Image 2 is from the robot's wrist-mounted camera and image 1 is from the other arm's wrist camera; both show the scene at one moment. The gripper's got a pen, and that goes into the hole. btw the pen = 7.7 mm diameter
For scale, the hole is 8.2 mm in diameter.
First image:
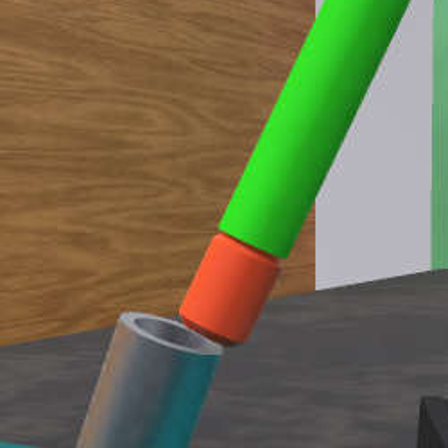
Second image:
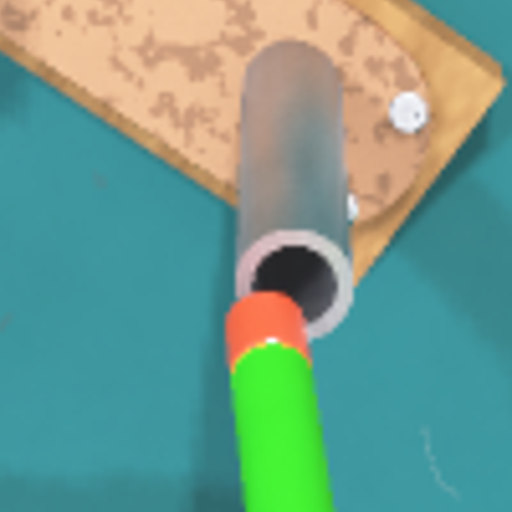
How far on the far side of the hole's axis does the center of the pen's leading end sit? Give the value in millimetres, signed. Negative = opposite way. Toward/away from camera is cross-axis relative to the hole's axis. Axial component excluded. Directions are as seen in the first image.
-2
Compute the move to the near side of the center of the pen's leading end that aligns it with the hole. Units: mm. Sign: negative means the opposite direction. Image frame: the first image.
-2
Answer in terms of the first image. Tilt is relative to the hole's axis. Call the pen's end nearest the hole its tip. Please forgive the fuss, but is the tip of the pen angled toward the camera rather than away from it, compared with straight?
Yes
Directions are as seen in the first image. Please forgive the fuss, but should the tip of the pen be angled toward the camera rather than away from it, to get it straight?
No
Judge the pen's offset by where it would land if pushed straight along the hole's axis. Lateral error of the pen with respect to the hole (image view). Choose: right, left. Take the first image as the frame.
Right
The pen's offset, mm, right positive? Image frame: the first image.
4 mm
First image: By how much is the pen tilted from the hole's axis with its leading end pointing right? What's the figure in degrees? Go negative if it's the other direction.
-6
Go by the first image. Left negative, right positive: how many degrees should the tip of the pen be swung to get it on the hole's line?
6°
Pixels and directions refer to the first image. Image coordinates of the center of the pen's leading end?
[208, 335]
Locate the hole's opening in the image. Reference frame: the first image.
[171, 333]
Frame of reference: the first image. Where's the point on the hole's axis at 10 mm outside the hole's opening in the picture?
[202, 243]
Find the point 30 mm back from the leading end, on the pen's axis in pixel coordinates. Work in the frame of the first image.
[336, 65]
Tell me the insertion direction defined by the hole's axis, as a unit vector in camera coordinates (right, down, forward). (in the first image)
[-0.31, 0.92, 0.25]
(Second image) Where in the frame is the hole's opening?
[294, 286]
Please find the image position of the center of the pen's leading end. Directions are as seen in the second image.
[264, 322]
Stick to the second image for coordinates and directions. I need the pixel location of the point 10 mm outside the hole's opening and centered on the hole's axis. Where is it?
[295, 327]
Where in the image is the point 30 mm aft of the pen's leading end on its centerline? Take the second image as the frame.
[288, 496]
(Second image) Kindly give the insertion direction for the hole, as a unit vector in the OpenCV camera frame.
[-0.06, -0.55, 0.83]
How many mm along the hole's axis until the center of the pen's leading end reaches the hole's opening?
2 mm
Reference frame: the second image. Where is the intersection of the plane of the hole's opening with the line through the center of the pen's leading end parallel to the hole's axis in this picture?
[264, 316]
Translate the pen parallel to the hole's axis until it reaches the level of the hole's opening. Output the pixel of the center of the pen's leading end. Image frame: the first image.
[203, 349]
